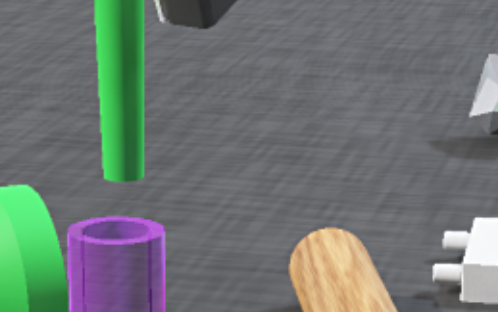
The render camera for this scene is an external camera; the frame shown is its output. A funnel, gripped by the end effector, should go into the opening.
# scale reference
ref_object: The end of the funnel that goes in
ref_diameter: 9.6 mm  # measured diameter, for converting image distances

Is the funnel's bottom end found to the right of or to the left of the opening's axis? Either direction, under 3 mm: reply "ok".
ok
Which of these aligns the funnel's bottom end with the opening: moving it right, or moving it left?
Left
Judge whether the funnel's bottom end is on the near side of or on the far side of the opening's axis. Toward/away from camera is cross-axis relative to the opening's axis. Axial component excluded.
Far side
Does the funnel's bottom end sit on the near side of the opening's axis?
No
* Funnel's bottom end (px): [123, 176]
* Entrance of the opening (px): [116, 230]
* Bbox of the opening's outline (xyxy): [81, 220, 150, 240]
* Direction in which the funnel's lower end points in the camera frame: [0.00, 0.91, 0.41]
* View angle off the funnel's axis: 74°
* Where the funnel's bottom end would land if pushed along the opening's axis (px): [124, 222]
